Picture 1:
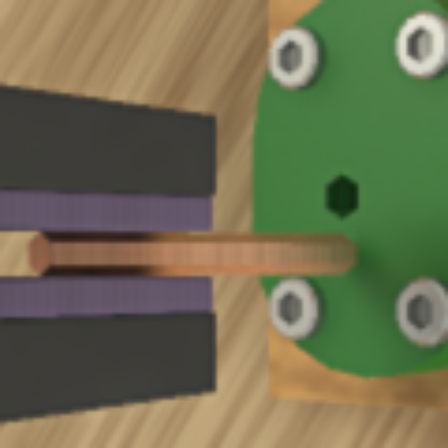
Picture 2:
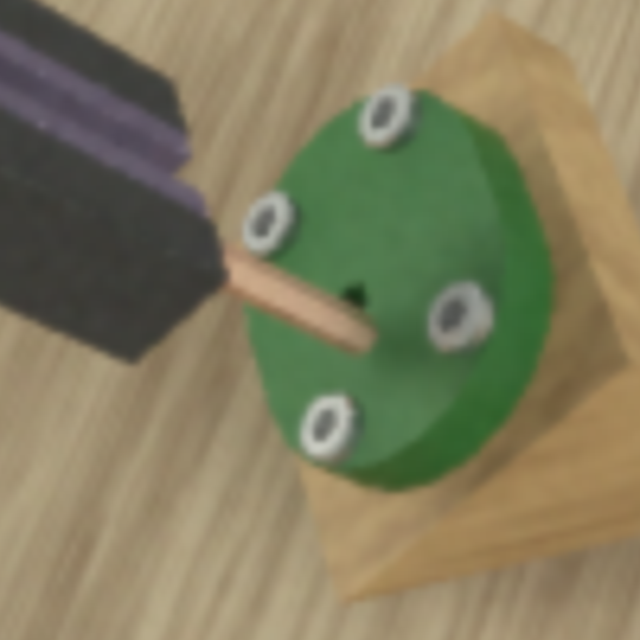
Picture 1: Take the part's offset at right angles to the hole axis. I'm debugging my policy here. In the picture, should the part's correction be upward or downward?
Upward

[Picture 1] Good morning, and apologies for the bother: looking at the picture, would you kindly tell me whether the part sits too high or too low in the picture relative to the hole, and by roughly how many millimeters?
Too low, by 4.6 mm

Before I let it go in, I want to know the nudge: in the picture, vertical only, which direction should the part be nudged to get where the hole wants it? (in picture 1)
Up

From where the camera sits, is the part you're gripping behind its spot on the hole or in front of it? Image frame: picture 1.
In front

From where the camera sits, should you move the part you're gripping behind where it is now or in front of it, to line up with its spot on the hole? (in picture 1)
Behind
